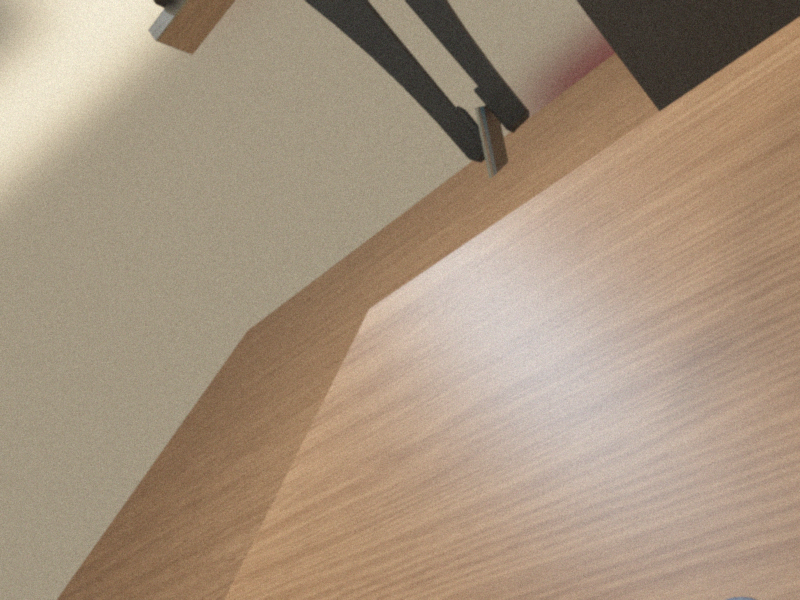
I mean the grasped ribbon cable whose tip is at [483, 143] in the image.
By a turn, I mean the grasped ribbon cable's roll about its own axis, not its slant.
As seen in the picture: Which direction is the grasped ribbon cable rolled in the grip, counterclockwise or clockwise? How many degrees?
clockwise, 30.9 deg

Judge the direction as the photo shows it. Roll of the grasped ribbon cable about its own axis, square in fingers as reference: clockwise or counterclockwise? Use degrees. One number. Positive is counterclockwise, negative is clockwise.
-30.9

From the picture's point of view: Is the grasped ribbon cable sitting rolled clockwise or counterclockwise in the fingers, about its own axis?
clockwise
